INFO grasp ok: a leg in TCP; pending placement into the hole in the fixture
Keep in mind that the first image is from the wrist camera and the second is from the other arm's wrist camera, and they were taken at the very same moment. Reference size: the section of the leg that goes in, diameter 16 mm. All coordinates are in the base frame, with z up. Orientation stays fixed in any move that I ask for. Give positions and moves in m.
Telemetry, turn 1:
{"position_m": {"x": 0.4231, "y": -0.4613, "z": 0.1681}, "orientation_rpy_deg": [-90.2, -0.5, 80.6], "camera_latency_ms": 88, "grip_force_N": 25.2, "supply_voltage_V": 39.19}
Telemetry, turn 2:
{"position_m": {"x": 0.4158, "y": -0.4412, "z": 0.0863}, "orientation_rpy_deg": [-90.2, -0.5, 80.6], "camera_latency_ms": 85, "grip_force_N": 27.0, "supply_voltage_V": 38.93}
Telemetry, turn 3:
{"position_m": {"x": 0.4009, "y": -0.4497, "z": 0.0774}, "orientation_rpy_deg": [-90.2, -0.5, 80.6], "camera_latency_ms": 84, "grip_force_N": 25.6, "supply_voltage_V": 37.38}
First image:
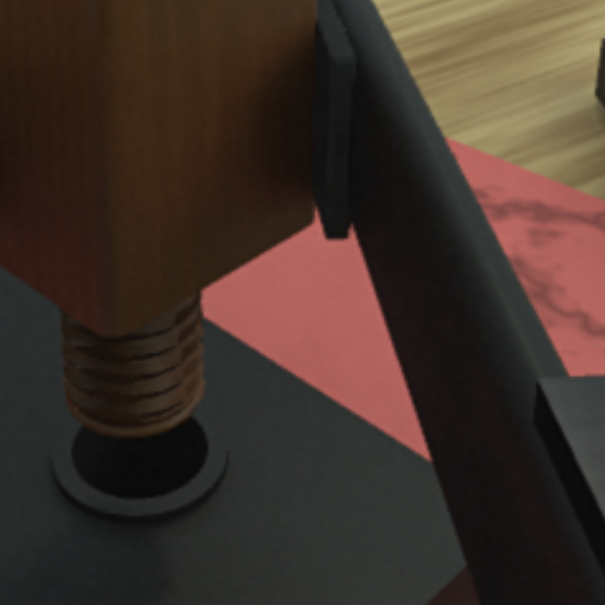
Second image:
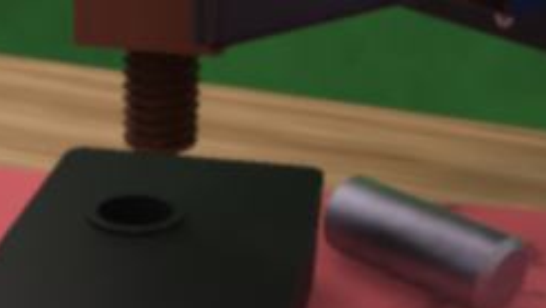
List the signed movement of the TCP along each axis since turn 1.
{"x": -0.0222, "y": 0.0116, "z": -0.0907}
